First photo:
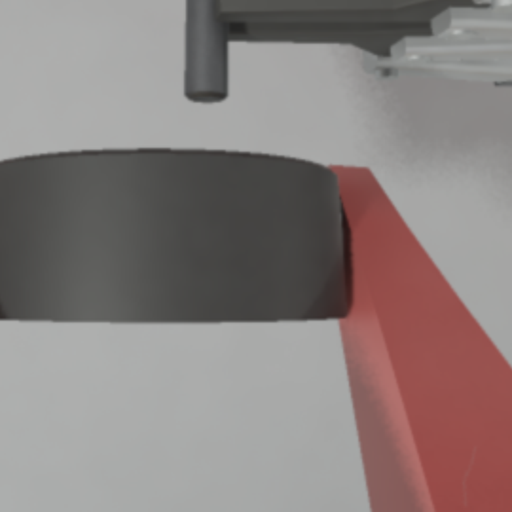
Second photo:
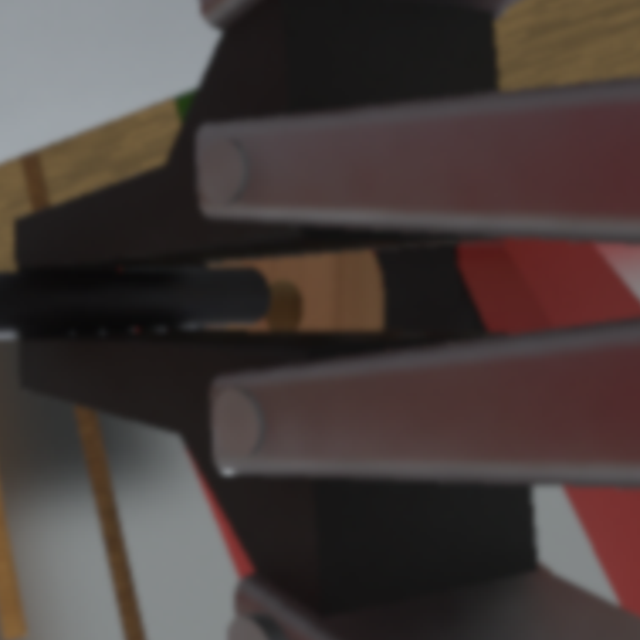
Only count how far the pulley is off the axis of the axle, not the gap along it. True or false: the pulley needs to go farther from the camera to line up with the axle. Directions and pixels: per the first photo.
True
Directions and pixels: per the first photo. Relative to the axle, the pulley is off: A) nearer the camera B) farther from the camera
A
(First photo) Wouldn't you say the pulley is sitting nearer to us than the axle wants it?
Yes
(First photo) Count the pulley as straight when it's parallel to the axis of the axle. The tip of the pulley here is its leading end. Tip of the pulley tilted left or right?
Left
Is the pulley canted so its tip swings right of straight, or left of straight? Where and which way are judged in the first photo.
Left
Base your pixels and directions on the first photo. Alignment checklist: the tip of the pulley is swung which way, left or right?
left
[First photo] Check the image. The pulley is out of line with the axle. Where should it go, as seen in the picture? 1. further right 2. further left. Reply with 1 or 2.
1
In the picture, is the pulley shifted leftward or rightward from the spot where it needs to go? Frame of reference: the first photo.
It's shifted leftward.
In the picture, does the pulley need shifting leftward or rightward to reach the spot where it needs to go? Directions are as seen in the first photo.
It needs shifting rightward.
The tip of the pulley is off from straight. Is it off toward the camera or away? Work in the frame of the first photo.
away
